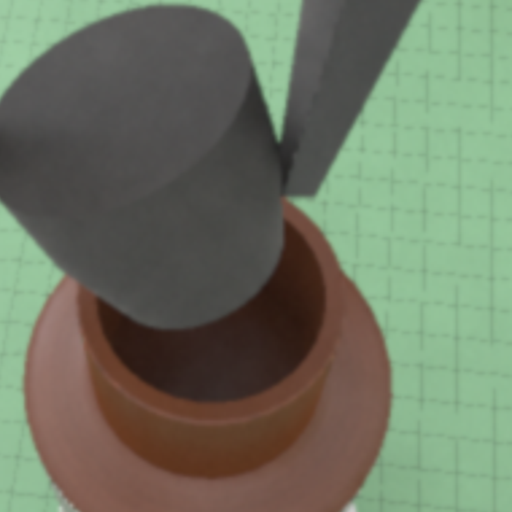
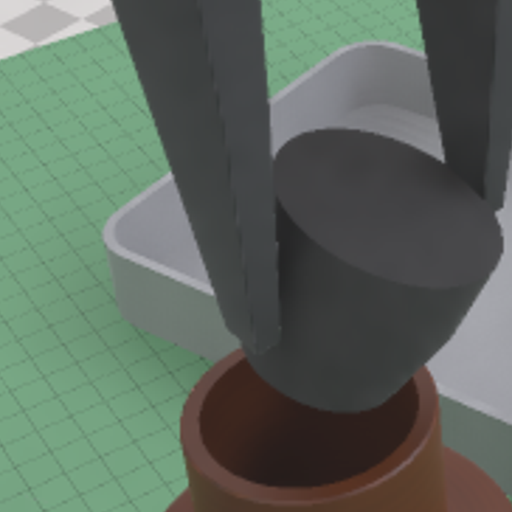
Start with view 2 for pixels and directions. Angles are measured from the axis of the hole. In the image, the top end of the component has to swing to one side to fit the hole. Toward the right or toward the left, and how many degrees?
Toward the left, 25.2°
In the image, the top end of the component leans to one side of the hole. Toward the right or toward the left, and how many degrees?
Toward the right, 25.2°
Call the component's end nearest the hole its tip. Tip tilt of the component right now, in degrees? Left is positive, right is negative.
+25.2°
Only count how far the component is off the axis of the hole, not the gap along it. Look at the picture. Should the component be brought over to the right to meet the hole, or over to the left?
left
